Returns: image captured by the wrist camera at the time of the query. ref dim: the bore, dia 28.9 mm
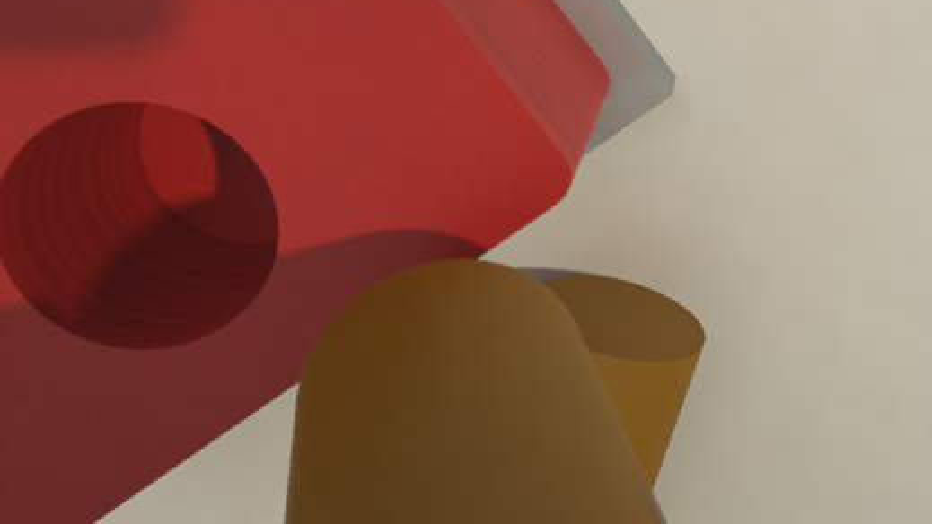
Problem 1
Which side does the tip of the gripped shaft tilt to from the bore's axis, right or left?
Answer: left
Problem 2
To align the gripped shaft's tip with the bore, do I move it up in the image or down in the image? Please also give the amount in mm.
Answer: up, 14.8 mm
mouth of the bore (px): (139, 227)
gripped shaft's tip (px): (447, 389)
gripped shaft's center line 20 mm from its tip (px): (463, 481)
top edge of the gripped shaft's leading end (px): (438, 260)
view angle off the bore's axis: 30 degrees
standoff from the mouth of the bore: 14.1 mm
